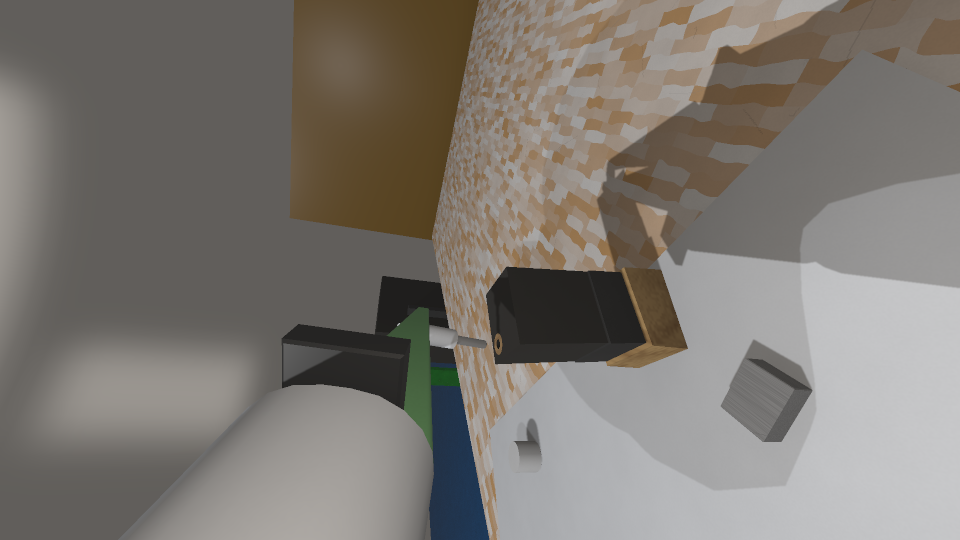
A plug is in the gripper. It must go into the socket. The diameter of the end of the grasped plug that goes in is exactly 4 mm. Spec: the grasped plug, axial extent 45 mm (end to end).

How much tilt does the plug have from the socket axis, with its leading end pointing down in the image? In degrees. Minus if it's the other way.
9

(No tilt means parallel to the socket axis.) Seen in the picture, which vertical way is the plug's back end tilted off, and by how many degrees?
Up, 9°

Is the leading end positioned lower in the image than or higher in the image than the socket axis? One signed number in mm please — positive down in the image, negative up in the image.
0.2
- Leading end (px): (485, 344)
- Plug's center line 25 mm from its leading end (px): (439, 336)
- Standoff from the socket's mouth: 7.9 mm
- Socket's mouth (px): (498, 344)
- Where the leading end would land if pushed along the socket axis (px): (500, 344)

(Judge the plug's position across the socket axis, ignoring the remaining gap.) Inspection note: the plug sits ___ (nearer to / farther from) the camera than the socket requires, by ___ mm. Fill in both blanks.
Nearer to, 2.6 mm

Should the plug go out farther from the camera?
Yes

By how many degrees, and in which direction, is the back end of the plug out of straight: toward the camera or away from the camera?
14°, toward the camera

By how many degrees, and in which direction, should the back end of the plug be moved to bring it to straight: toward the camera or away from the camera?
14°, away from the camera
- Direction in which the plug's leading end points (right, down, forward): [0.83, 0.25, 0.50]
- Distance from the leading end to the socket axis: 2.6 mm
